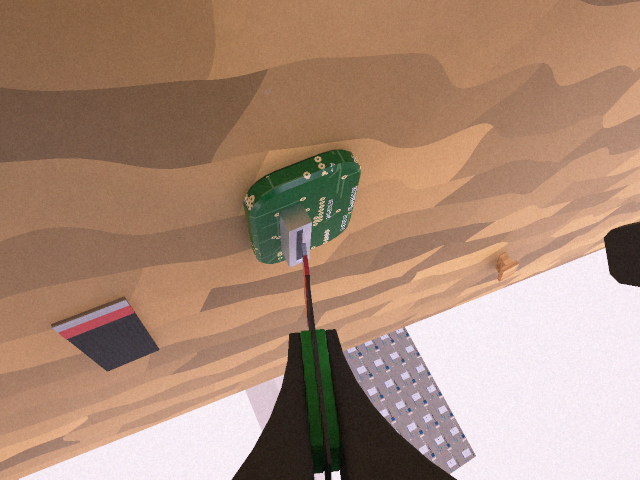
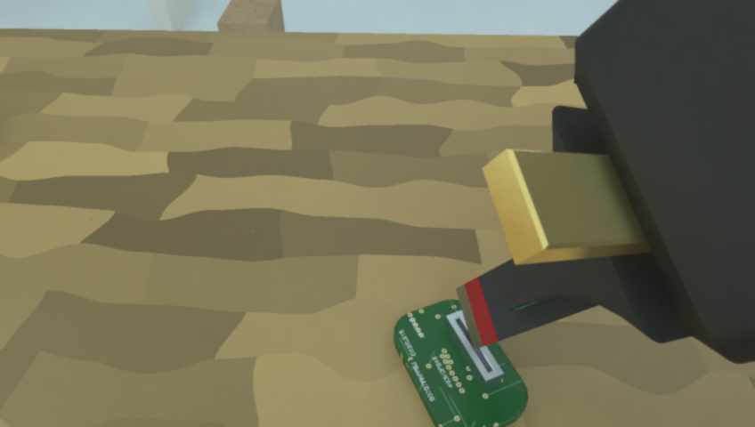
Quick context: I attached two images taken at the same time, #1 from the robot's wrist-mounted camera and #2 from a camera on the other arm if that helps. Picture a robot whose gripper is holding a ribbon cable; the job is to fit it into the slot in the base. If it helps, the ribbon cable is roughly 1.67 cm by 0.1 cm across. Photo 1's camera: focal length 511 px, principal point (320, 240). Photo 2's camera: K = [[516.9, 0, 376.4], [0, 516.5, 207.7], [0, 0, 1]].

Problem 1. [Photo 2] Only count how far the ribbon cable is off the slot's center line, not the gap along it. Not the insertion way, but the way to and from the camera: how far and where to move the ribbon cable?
5 mm closer to the camera

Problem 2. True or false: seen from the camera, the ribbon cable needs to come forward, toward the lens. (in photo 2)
True

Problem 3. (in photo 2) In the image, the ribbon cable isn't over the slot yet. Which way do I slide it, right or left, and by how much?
Right, 3 mm

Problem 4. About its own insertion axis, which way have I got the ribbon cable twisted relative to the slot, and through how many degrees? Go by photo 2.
Clockwise, through 4 degrees.

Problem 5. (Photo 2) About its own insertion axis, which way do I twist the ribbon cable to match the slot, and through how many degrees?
Counterclockwise, through 4 degrees.

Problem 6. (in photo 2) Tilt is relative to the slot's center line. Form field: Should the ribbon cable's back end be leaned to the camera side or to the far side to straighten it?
The back end should be leaned 8° to the far side.

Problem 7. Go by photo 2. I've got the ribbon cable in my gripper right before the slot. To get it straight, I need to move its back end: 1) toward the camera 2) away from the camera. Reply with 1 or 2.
2

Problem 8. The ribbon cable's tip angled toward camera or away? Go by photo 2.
away

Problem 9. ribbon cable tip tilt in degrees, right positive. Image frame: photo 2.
-31

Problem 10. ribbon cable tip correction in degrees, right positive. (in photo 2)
31
